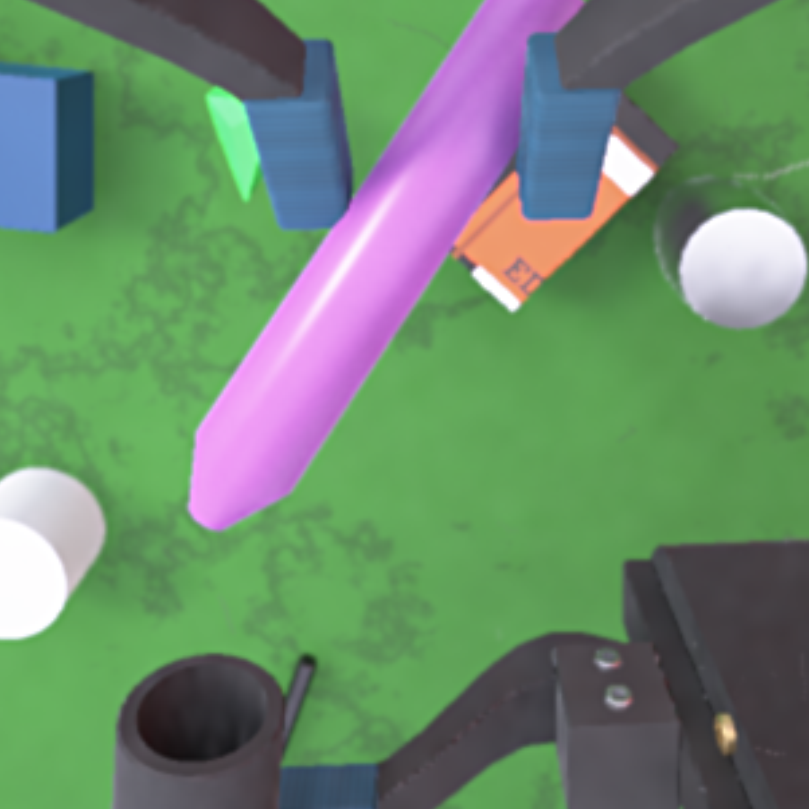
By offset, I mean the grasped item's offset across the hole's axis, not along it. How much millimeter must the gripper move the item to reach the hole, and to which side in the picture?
1 mm to the right

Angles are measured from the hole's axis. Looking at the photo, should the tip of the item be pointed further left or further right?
It should be pointed further right.

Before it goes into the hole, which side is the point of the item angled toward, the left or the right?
It's angled toward the left.

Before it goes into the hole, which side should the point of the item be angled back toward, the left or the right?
It should be angled back toward the right.

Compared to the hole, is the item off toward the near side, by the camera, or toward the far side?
Toward the far side, 1 mm.

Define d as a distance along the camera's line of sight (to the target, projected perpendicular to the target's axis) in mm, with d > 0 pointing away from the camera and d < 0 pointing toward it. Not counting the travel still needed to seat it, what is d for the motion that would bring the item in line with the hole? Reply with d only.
-1

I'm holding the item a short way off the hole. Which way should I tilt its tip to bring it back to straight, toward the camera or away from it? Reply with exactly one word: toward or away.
away
